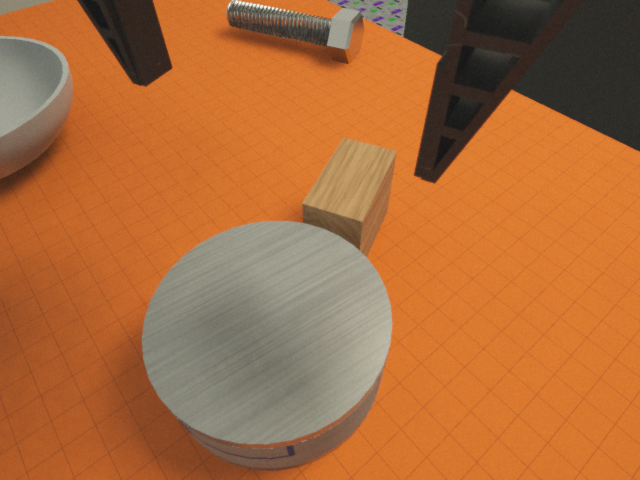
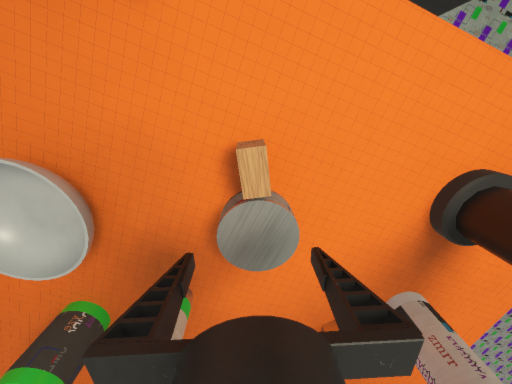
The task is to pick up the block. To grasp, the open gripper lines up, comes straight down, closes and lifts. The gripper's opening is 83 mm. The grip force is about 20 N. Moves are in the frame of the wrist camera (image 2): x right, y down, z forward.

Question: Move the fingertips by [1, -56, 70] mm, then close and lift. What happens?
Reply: It's held firmly, and lifts cleanly.

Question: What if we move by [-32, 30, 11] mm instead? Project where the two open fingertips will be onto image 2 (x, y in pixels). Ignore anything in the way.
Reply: [155, 294] and [265, 289]

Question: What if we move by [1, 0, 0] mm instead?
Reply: [195, 259] and [311, 254]

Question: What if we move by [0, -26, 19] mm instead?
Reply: [201, 219] and [304, 215]

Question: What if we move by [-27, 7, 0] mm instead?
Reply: [156, 269] and [273, 264]

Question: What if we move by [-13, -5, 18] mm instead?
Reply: [183, 245] and [288, 241]

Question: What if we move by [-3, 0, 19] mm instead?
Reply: [197, 252] and [300, 247]

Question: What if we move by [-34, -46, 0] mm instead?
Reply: [147, 194] and [264, 189]

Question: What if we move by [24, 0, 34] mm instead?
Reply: [233, 247] and [328, 242]
